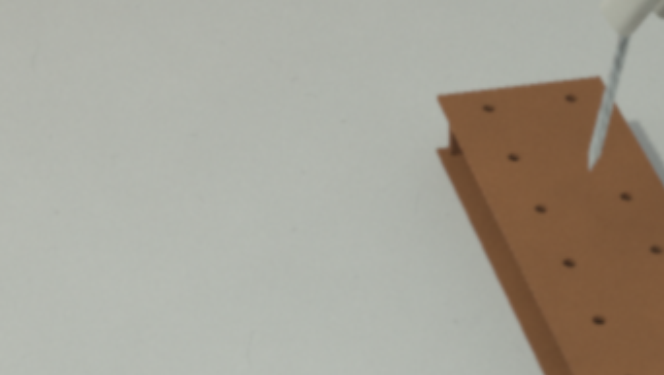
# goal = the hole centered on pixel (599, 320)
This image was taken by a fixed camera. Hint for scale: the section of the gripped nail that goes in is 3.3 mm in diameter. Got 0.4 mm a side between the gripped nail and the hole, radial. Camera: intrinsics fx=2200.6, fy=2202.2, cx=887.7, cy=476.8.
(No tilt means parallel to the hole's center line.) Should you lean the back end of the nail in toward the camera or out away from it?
toward

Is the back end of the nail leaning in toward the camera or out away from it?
away

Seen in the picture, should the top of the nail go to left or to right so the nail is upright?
left

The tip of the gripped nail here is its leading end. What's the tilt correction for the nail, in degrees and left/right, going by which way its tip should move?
10° right

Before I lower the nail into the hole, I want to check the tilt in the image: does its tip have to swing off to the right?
Yes

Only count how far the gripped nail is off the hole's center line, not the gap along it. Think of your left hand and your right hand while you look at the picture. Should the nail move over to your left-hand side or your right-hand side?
It should move over to the right-hand side.

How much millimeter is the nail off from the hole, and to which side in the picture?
5.4 mm to the left

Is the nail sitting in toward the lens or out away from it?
out
